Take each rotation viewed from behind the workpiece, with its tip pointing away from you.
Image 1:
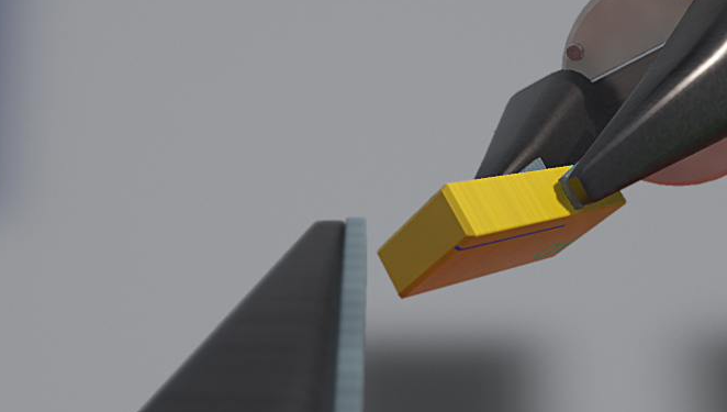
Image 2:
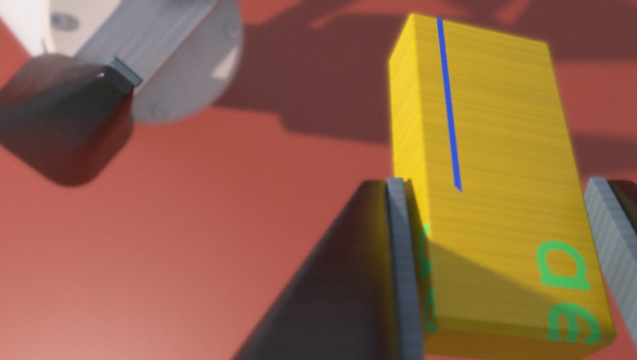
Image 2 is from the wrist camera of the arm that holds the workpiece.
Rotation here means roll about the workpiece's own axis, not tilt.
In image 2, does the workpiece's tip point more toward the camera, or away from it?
Away

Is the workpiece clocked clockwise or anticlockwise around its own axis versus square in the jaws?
Clockwise
